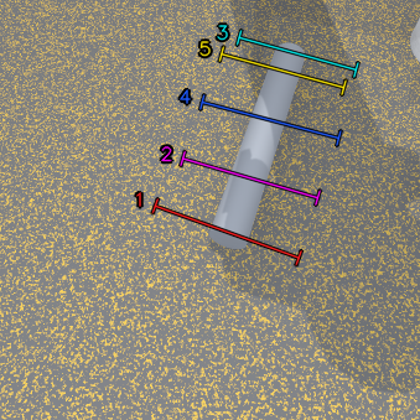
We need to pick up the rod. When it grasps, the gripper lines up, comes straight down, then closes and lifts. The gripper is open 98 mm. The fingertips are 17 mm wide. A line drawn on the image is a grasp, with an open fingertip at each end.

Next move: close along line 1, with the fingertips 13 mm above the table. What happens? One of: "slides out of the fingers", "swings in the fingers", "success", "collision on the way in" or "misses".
success
